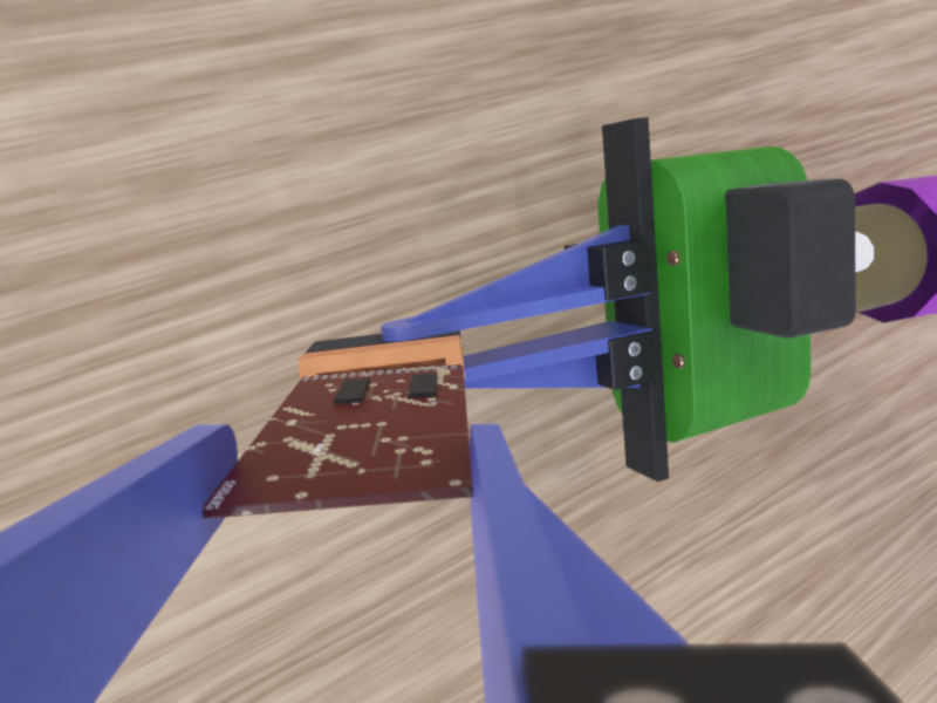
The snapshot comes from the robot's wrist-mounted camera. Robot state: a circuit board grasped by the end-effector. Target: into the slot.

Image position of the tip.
[383, 373]
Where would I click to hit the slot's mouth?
[381, 370]
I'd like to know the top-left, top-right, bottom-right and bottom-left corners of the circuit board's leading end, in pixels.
[302, 376], [462, 363], [463, 370], [303, 383]
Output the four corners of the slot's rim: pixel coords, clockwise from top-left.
[316, 374], [445, 358], [446, 366], [318, 381]
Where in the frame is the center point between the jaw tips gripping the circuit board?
[354, 457]
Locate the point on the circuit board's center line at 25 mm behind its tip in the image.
[371, 407]
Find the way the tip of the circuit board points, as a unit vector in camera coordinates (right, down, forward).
[-0.02, -0.21, 0.98]
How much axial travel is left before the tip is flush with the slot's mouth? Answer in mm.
40.4 mm
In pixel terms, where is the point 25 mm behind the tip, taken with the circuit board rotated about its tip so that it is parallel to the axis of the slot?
[371, 407]
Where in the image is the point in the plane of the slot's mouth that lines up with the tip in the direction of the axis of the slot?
[396, 336]
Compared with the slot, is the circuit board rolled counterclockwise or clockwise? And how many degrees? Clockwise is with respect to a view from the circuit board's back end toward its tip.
Clockwise, 2°
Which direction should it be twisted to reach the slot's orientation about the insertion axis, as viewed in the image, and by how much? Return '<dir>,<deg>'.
counterclockwise,2
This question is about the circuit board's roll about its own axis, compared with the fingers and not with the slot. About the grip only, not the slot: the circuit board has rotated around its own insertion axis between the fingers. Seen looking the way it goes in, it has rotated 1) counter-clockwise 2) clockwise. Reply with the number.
1
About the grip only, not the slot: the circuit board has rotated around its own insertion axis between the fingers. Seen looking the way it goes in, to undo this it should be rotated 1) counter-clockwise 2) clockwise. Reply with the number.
2
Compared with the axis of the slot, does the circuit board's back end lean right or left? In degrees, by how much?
0°
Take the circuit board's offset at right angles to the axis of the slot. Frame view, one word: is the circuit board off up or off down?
up
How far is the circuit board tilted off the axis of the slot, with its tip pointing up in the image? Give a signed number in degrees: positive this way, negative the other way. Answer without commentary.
0
